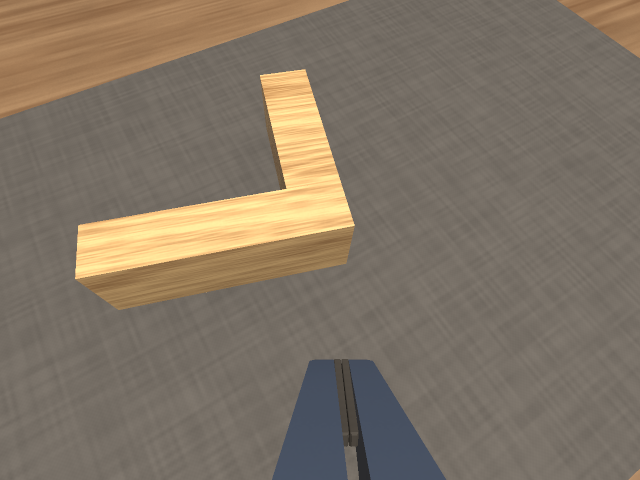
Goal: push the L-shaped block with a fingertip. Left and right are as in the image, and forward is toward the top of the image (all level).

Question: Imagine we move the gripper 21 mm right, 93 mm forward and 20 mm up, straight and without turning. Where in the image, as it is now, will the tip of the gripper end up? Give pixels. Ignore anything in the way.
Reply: (395, 91)

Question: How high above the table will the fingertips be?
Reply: 32 mm

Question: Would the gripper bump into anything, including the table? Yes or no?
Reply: Yes

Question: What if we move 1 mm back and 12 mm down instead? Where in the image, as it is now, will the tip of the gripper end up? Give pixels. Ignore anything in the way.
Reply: (338, 374)
